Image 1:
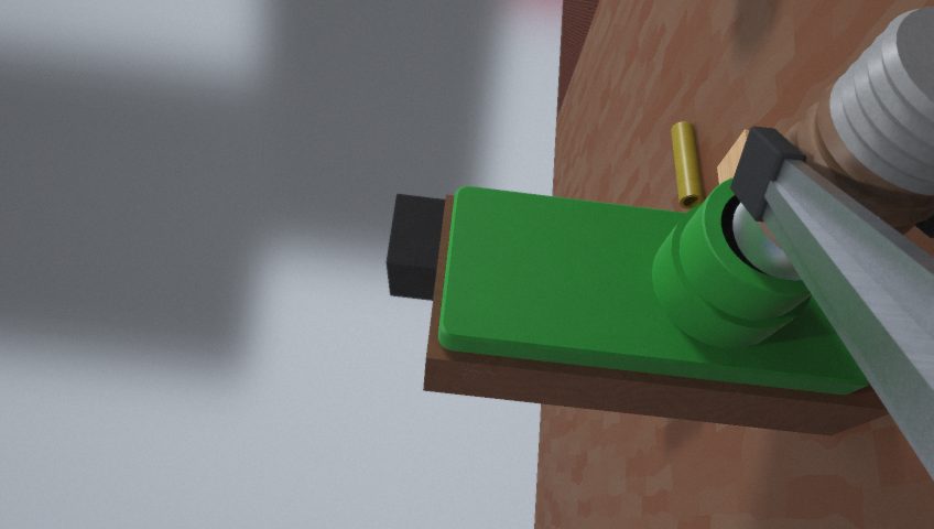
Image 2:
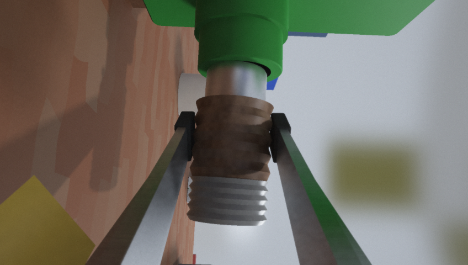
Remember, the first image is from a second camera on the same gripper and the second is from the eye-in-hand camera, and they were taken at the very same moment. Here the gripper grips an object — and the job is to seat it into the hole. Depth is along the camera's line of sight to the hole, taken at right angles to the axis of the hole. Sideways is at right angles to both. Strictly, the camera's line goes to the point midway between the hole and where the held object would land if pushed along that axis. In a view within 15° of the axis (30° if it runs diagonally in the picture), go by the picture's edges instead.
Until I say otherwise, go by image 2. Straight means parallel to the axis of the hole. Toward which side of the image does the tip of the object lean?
Right

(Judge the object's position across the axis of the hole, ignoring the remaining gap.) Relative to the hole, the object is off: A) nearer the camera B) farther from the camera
A

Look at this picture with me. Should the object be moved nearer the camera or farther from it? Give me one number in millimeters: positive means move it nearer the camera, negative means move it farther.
-1.7 mm

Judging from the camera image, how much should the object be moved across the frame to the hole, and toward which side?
1.0 mm toward the right

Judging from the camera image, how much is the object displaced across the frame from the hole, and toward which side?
1.0 mm toward the left

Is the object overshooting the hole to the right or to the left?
left
